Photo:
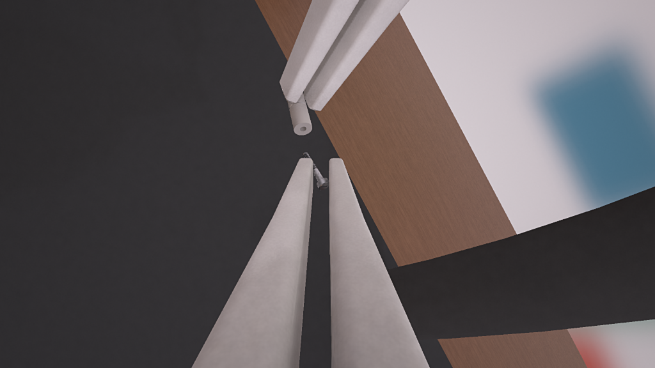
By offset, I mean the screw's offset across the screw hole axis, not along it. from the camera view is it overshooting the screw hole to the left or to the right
to the left
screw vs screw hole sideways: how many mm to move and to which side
2 mm, right
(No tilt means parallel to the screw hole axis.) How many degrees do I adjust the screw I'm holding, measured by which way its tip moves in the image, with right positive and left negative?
15.5°
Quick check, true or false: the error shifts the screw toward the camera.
False
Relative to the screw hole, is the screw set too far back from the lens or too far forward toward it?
Too far back from the lens, 5 mm.
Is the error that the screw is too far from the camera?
Yes
